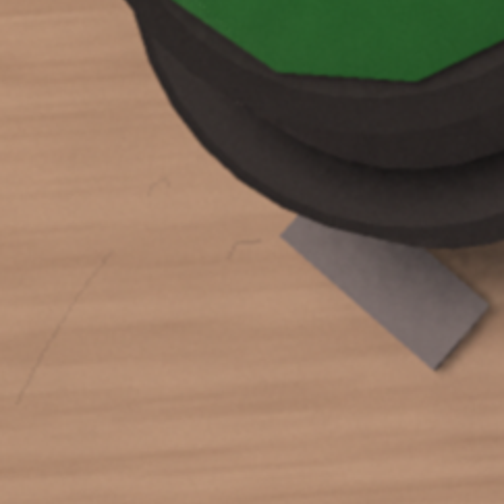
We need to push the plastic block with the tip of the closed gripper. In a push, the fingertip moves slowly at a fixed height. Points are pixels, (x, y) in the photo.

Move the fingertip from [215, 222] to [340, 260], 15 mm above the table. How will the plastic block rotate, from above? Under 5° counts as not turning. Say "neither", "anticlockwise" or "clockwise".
neither
